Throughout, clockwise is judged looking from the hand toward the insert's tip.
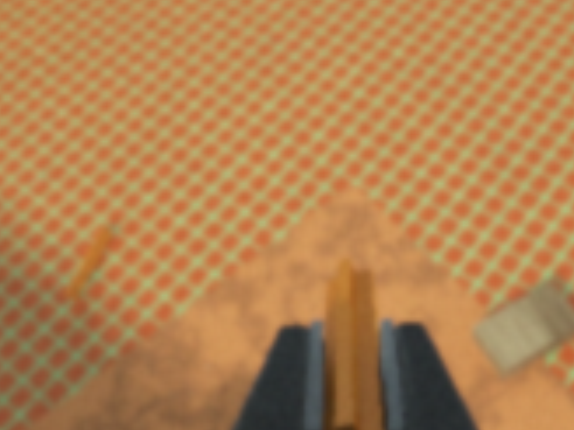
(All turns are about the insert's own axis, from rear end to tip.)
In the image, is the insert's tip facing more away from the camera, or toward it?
away
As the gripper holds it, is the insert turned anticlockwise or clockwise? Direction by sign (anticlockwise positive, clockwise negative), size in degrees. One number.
17
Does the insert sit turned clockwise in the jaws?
no
